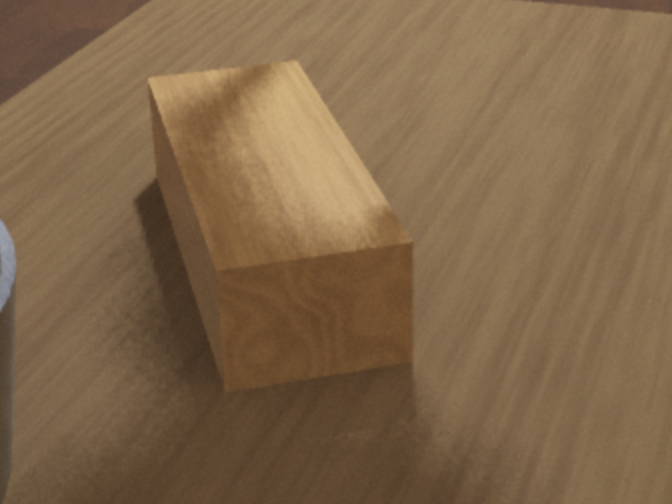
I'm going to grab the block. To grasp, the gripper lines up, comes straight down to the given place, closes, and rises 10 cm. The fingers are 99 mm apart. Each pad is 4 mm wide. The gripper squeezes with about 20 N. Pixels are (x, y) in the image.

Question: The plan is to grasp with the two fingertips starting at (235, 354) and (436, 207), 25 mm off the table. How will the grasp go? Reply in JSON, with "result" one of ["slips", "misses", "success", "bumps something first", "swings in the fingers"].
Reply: {"result": "slips"}
